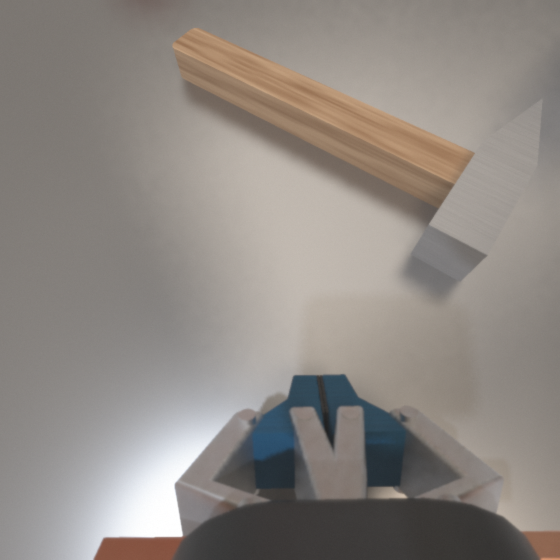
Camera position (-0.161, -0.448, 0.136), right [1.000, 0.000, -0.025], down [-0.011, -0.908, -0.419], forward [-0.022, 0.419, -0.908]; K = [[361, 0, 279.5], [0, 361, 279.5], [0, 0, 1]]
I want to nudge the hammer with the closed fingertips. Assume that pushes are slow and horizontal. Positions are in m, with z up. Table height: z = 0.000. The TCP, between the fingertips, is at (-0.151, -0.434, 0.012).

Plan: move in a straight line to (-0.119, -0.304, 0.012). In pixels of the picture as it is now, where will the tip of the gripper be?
(373, 114)

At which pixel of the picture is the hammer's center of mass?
(460, 183)

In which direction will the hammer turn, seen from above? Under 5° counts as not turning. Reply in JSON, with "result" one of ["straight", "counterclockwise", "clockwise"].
{"result": "clockwise"}

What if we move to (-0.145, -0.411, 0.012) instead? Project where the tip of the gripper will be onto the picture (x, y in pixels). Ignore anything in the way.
(333, 332)

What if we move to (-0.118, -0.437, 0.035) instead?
(449, 400)

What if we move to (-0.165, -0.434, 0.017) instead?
(275, 397)
